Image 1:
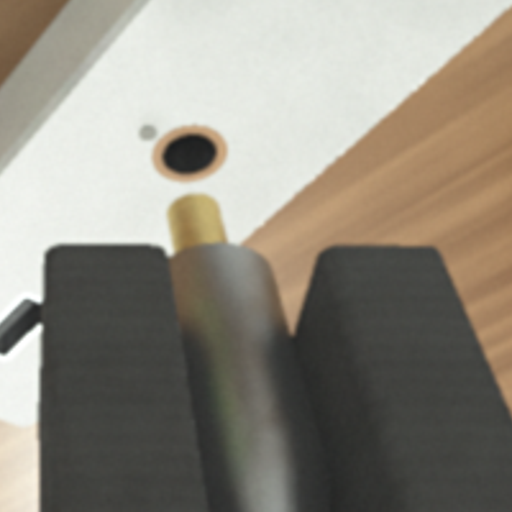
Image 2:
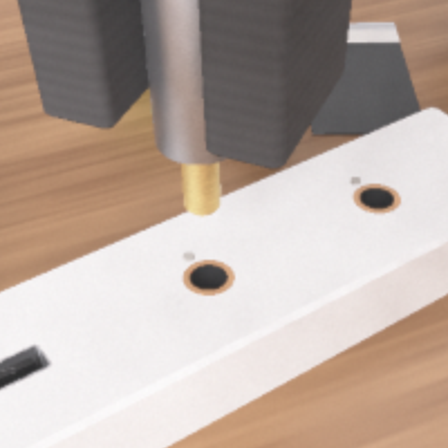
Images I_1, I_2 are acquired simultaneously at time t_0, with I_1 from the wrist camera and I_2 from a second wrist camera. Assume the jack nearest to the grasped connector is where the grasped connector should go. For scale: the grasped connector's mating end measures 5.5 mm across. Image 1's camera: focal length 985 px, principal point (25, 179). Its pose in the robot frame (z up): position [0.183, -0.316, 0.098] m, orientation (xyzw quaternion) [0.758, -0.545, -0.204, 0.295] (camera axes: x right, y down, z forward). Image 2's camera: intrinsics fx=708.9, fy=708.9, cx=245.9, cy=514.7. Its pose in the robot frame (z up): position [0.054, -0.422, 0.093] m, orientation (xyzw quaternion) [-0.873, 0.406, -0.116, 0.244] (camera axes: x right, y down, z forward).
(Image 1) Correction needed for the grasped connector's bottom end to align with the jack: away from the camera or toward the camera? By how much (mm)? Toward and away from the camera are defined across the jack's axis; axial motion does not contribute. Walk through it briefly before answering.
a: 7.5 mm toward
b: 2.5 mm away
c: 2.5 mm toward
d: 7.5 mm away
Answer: Image 1: tip at (191, 206), jack at (189, 154)
Image 2: tip at (202, 208), jack at (208, 277)
Let g be the gap along the axis, d the offset away from image 1's camera, and s the offset to the right in image 1
s ≈ -0.9 mm
In image 1 it looks 5.3 mm out along the axis: 0.67 g + 0.75 d = 5.3
In image 2 it looks 9.9 mm out along the axis: 0.77 g - 0.63 d - 0.11 s = 9.9
Solving: g = 10.7 mm, d = -2.5 mm
Final answer: b
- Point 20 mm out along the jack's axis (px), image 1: (217, 288)
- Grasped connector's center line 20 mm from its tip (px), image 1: (225, 365)
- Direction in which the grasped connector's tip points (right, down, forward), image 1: [-0.02, -0.67, 0.74]
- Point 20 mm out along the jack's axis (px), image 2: (202, 161)
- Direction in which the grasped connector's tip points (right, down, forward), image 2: [-0.01, 0.51, 0.86]
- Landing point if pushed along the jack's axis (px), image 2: (205, 266)
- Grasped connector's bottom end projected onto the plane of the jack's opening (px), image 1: (178, 139)
